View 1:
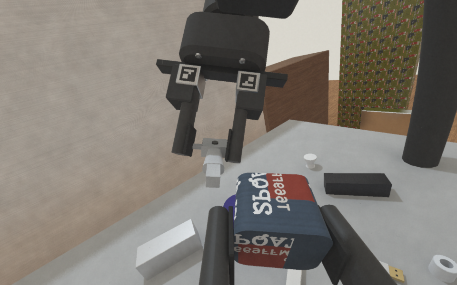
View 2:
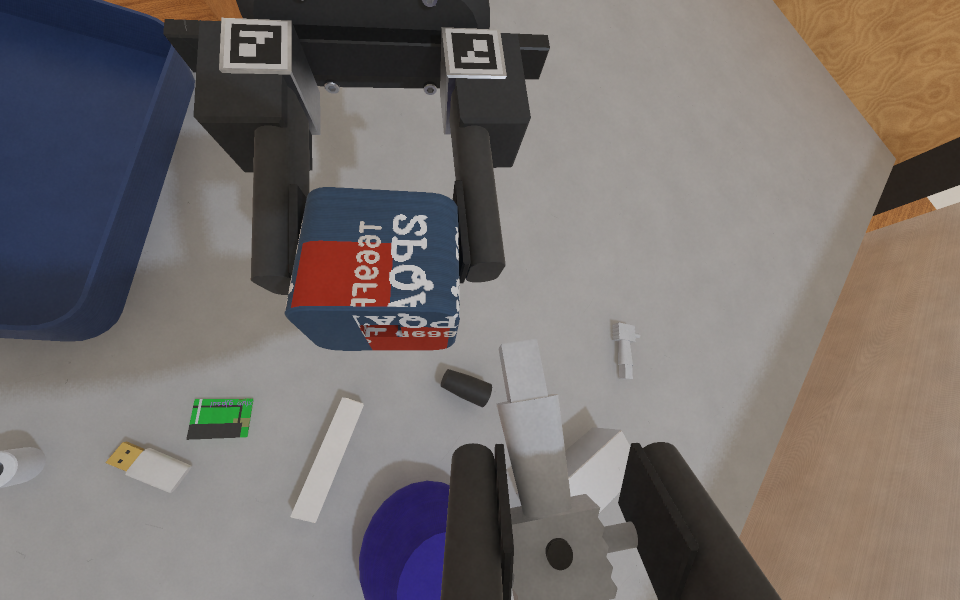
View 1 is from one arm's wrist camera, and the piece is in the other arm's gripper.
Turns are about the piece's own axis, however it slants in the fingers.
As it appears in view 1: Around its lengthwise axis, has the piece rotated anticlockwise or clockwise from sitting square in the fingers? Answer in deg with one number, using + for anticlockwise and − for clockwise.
+1

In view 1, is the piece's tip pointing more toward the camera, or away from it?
toward
